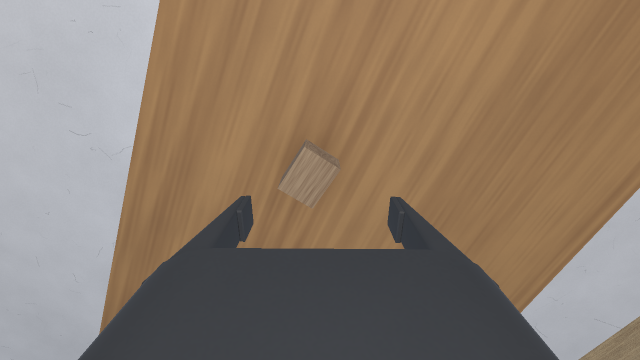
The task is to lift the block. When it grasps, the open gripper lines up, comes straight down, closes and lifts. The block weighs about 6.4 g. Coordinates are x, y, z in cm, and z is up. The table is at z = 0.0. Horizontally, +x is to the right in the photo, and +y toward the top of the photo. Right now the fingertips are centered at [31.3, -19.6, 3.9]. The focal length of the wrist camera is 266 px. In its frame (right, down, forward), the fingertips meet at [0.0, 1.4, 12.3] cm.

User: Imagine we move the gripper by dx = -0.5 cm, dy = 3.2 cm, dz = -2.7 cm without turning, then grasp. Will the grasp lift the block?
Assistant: No.

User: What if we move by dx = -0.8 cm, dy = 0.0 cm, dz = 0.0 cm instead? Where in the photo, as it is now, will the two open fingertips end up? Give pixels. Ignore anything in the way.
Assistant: [235, 209] and [371, 210]

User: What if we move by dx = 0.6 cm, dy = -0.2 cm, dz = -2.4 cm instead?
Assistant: [275, 192] and [389, 193]

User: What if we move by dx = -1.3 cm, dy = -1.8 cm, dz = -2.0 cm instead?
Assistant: [240, 221] and [353, 221]

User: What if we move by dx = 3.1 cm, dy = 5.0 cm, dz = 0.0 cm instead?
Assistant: [320, 97] and [479, 97]

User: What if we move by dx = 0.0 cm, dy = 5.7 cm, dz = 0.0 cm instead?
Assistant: [238, 76] and [402, 77]

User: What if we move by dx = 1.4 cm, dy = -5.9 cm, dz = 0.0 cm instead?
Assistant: [288, 306] and [404, 307]
